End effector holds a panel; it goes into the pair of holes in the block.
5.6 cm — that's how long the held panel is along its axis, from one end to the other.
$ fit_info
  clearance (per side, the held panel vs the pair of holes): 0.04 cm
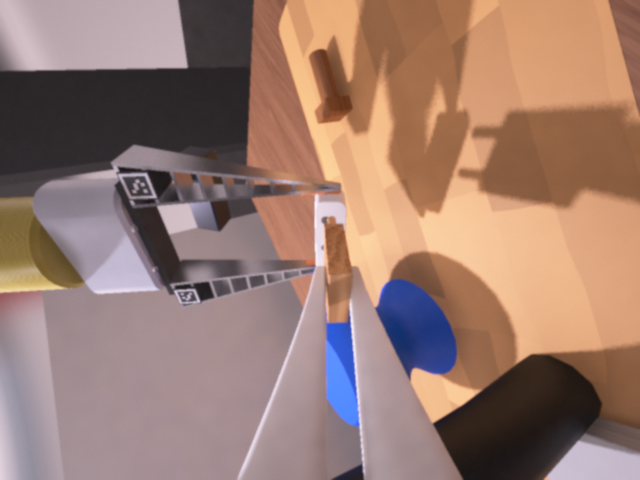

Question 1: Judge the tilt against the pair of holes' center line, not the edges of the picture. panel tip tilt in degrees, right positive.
-3

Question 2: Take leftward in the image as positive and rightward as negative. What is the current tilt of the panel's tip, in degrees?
3°

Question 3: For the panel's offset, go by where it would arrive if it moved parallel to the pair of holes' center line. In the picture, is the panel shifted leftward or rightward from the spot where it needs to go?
It's shifted rightward.

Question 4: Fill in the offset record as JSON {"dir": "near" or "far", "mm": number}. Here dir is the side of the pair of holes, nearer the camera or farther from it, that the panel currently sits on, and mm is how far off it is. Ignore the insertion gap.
{"dir": "near", "mm": 4.7}

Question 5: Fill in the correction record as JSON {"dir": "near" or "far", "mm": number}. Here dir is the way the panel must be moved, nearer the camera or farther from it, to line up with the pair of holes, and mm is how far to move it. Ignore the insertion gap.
{"dir": "far", "mm": 4.7}
